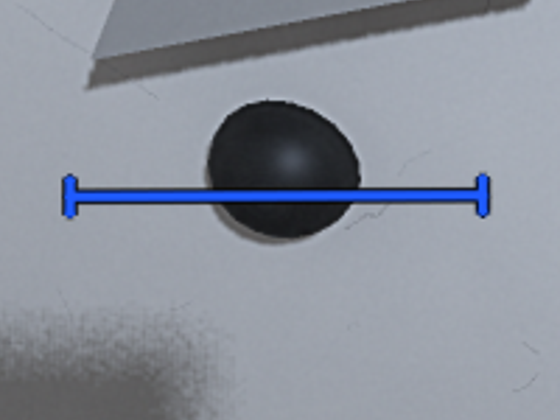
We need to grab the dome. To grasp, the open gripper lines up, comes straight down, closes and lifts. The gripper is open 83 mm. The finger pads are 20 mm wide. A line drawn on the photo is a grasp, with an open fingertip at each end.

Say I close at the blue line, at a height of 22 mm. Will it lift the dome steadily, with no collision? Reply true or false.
false
